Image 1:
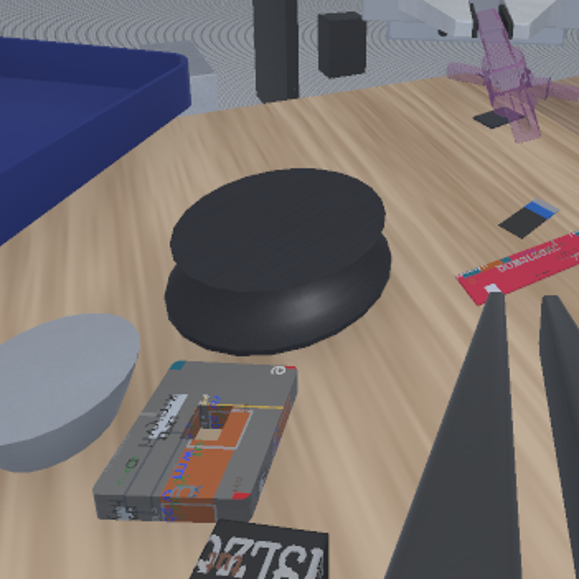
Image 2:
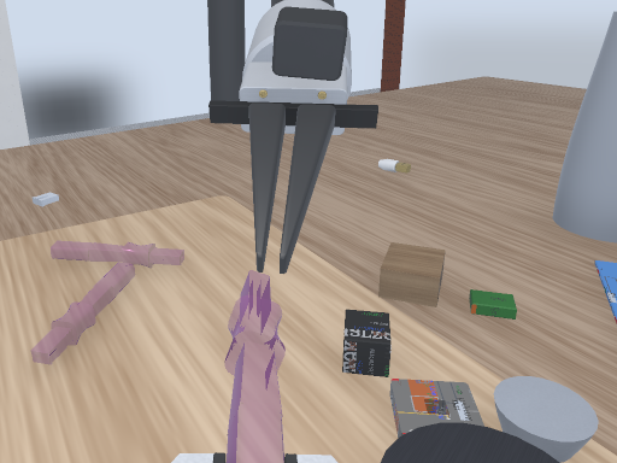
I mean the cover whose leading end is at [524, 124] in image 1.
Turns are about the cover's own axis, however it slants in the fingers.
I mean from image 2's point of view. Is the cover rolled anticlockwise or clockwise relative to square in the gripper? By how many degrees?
19° clockwise

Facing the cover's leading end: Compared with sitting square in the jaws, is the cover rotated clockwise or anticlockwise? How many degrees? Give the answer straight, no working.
19° anticlockwise
